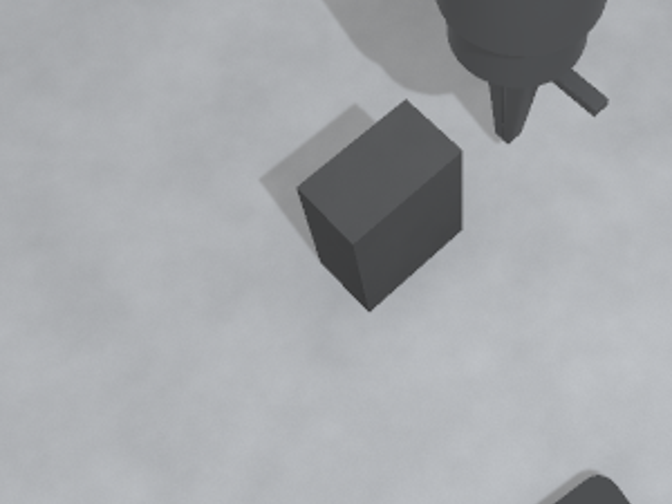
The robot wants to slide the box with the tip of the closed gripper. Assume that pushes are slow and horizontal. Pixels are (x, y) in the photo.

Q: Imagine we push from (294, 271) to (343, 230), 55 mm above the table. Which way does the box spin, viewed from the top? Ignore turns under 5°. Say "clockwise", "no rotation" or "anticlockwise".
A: no rotation
